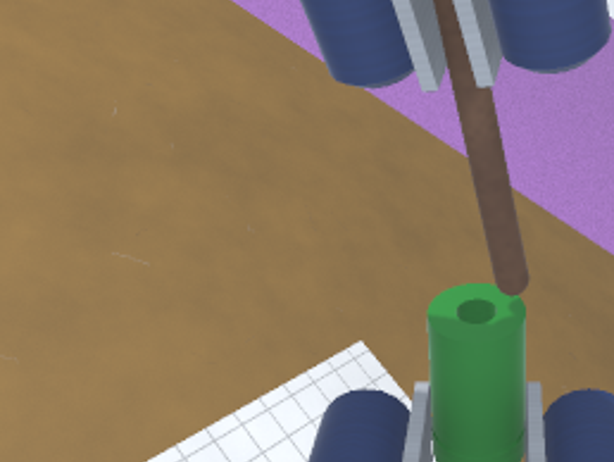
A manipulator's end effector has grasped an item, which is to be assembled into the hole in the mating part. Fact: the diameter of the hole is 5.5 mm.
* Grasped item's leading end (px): (515, 292)
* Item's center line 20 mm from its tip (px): (487, 162)
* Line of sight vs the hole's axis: 55°
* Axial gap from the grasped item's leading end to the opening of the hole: 2 mm
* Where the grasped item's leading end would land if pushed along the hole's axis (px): (514, 302)
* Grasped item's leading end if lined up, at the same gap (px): (476, 300)
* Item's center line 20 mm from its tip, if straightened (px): (515, 157)
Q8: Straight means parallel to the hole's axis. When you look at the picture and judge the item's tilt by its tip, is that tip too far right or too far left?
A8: The tip is too far right.
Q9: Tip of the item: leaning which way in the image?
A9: Right
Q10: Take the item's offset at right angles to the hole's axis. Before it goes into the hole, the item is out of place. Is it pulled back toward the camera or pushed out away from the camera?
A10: Pushed out
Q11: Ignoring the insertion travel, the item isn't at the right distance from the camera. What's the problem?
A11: It's too far from the camera.
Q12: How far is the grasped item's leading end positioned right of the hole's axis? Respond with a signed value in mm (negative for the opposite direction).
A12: +5
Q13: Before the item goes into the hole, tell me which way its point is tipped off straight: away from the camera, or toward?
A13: Away
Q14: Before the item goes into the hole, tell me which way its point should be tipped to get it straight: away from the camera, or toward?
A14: Toward
